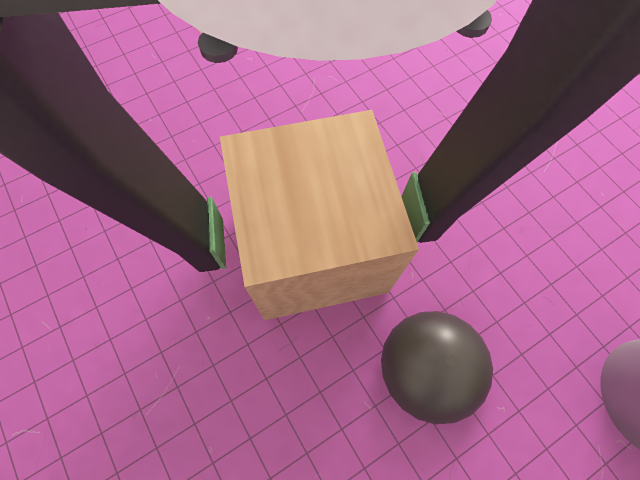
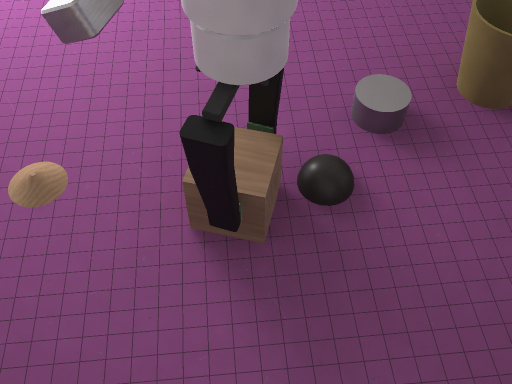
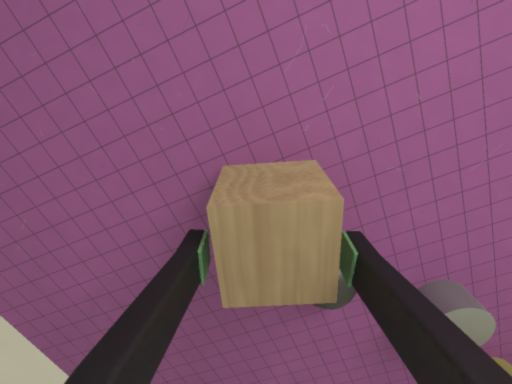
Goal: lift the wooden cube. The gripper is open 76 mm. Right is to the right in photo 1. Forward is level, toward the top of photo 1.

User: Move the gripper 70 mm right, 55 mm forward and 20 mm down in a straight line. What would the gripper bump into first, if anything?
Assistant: The wooden cube
